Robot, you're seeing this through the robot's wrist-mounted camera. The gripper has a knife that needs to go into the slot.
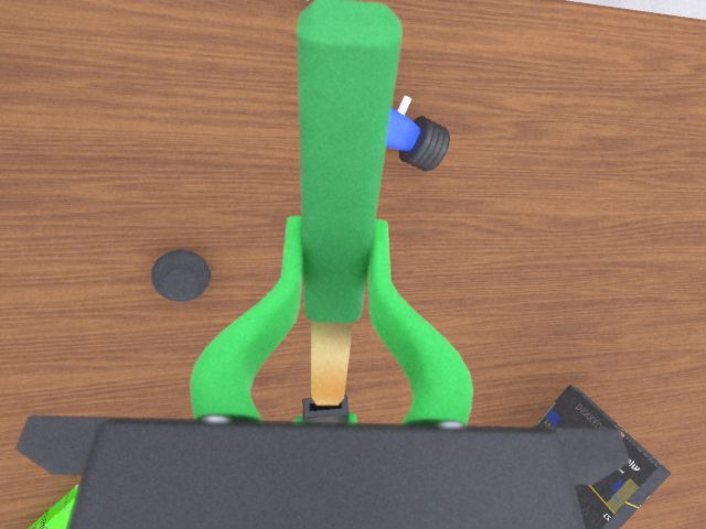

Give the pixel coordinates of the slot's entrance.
(325, 406)
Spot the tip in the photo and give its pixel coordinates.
(327, 403)
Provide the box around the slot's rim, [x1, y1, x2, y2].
[309, 400, 342, 411]
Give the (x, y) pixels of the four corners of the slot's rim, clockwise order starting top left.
(309, 403), (341, 400), (342, 408), (309, 411)
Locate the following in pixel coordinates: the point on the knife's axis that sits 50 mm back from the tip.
(331, 337)
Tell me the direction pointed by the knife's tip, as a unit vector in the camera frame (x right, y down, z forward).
[-0.06, 0.60, 0.79]
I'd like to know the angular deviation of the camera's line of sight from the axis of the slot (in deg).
22 degrees
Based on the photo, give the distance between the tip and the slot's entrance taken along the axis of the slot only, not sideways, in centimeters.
1.0 cm
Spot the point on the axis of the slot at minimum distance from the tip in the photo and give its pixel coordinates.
(326, 396)
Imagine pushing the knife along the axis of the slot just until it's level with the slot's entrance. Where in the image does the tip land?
(326, 413)
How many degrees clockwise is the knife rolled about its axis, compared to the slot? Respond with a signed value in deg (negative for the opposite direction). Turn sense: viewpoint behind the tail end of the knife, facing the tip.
7
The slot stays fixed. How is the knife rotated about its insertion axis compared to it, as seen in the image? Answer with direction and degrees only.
clockwise 7 degrees
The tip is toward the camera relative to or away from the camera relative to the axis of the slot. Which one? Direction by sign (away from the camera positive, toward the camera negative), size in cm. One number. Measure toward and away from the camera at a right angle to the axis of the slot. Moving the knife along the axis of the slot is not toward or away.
-0.3
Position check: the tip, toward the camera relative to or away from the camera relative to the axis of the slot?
toward
